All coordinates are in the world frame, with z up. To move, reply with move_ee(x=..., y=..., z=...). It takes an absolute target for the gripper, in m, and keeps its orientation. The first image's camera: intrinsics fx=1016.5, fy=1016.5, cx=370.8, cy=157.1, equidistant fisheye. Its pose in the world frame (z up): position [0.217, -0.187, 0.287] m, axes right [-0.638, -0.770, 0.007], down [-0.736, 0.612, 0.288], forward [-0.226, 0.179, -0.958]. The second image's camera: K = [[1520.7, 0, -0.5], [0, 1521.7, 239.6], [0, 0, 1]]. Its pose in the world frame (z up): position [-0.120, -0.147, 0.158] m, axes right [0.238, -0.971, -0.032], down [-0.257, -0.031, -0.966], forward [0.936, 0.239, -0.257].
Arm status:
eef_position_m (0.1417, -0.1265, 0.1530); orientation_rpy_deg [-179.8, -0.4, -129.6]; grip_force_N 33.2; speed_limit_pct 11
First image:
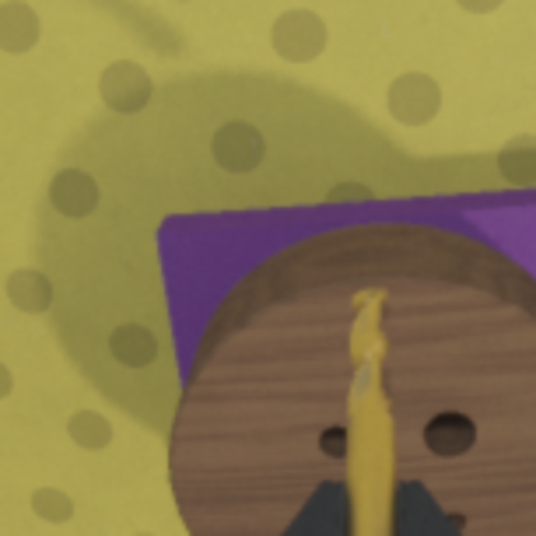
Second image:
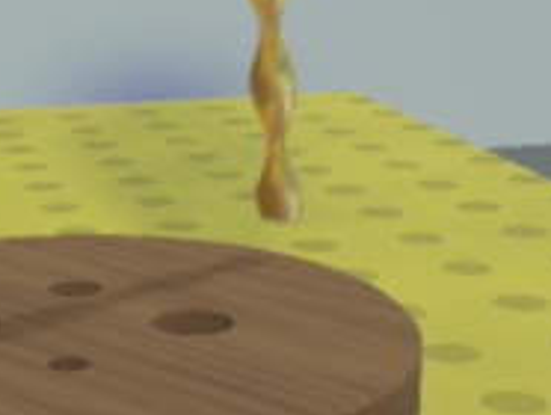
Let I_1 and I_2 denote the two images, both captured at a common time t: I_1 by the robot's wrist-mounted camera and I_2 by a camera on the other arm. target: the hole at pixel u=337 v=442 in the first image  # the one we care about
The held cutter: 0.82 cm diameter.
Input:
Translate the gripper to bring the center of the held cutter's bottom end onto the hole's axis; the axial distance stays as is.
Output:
move_ee(x=0.1149, y=-0.0943, z=0.1530)
